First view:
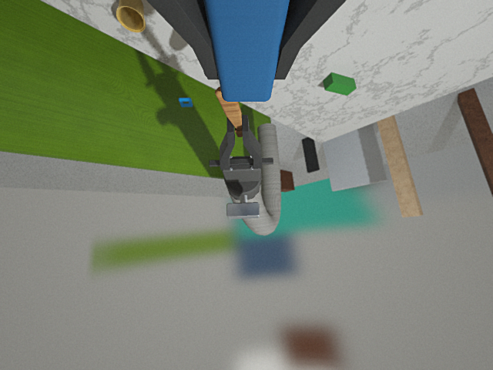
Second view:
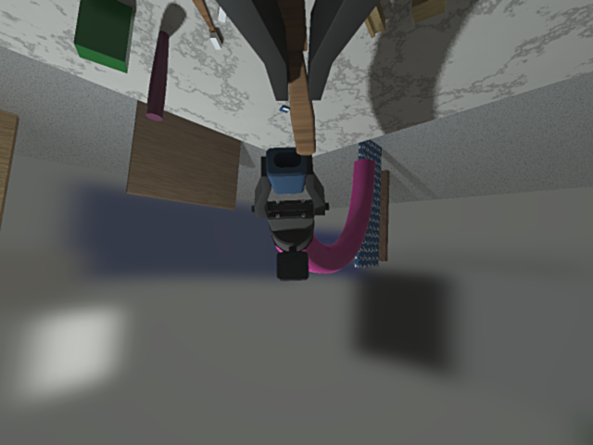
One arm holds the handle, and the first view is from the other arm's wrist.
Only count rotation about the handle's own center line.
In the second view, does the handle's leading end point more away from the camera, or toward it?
Away
